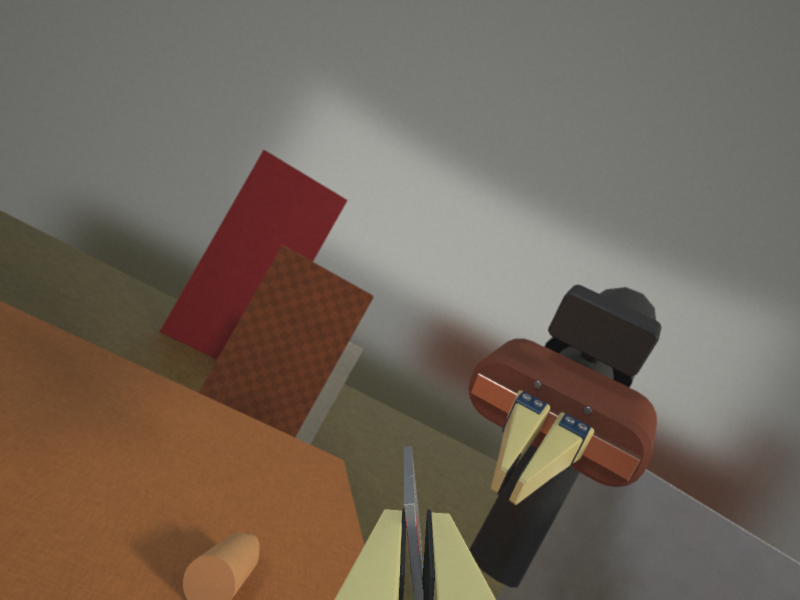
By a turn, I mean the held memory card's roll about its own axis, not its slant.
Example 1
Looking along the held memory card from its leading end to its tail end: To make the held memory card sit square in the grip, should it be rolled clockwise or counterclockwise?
counterclockwise
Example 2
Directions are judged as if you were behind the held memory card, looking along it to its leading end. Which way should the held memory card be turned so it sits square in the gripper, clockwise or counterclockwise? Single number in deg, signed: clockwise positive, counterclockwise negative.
+9
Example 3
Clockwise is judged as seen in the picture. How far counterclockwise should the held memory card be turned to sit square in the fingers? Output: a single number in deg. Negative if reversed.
-9
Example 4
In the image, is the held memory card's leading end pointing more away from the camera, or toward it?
away
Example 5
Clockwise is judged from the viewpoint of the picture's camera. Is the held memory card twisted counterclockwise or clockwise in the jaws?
counterclockwise
